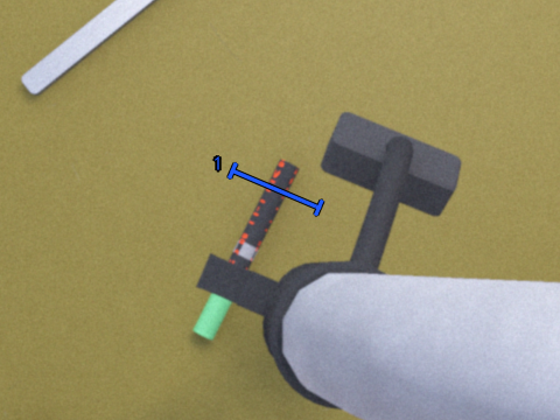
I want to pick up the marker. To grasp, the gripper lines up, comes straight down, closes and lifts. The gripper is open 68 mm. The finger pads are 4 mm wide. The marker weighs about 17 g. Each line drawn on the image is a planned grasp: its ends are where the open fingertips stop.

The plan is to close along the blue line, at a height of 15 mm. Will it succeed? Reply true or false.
false
